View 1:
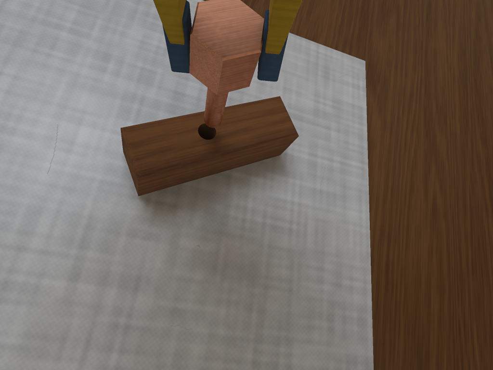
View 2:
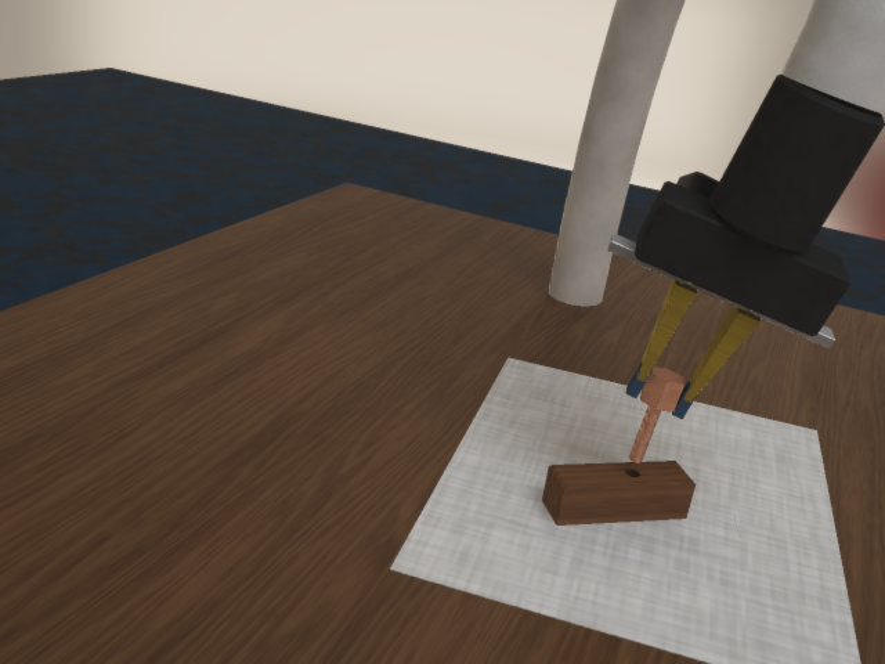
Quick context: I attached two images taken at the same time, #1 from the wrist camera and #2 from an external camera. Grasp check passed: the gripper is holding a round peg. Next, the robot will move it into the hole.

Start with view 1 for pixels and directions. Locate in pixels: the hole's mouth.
[207, 131]
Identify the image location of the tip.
[212, 119]
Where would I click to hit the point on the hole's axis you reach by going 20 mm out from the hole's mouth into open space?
[216, 108]
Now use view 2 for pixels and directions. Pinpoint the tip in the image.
[635, 459]
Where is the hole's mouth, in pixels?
[632, 473]
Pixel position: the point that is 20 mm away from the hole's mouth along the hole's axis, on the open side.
[639, 443]
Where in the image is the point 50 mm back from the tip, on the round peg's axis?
[664, 383]
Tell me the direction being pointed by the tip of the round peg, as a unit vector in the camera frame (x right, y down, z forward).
[-0.26, 0.90, 0.35]
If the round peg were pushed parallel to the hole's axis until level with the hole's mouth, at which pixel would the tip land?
[631, 473]
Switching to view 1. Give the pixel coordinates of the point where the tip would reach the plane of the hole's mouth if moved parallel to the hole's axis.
[208, 130]
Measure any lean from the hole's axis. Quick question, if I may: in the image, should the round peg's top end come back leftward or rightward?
It should come back 6° rightward.
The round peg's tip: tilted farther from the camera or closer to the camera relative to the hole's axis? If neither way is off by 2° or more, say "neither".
farther
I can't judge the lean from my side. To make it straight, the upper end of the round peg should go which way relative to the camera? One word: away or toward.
away
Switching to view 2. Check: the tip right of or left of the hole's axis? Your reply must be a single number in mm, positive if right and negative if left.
-1
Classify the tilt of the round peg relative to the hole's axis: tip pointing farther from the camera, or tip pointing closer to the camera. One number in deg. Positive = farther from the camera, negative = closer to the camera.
-5
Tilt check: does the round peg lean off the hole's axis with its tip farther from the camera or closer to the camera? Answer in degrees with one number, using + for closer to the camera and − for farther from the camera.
5
